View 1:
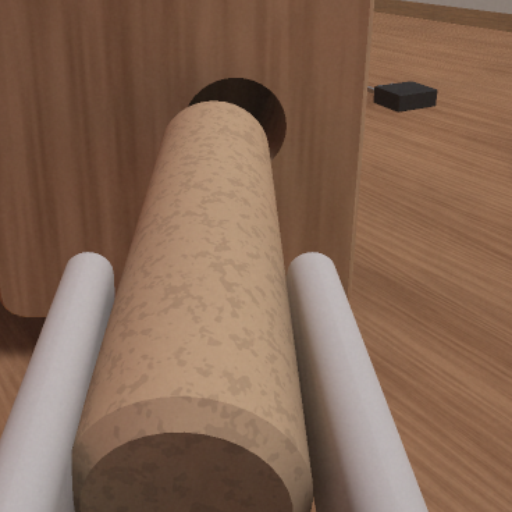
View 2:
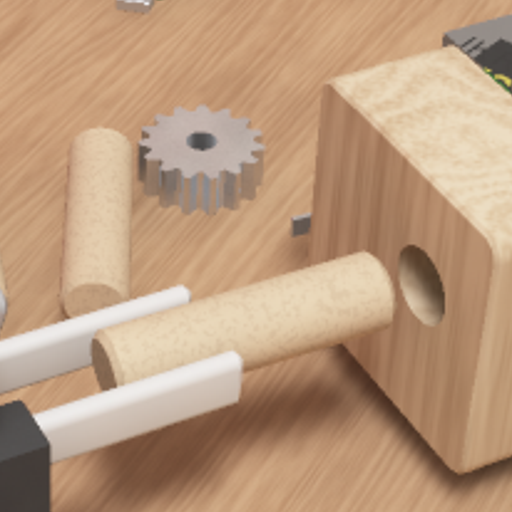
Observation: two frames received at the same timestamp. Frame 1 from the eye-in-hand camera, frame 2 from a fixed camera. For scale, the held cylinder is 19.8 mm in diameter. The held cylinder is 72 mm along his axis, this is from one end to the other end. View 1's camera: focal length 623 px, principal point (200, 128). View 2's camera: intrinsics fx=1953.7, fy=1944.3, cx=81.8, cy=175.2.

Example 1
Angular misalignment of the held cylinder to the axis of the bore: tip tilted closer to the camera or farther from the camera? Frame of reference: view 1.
closer

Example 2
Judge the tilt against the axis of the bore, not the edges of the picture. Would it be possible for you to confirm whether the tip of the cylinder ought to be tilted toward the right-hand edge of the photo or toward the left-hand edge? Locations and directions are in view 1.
It ought to be tilted toward the left-hand edge.

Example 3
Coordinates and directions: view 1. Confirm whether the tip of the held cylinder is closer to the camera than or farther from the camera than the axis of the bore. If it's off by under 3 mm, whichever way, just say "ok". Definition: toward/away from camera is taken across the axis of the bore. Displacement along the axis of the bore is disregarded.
ok

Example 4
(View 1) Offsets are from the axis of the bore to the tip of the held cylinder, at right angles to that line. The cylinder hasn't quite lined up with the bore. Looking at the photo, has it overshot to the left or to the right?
It has overshot to the left.

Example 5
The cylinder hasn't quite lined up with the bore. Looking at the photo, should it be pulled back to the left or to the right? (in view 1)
It should be pulled back to the right.
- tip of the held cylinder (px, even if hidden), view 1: (214, 148)
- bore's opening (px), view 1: (234, 128)
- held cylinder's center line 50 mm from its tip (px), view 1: (200, 324)
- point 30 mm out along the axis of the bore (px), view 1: (244, 191)
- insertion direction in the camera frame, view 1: [0.00, -0.33, 0.95]
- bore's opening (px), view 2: (421, 285)
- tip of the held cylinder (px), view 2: (379, 288)
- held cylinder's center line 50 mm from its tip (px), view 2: (191, 345)
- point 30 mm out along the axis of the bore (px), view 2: (314, 320)
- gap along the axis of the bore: 9.3 mm
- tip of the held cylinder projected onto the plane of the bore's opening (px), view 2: (411, 278)
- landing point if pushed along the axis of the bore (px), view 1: (213, 132)
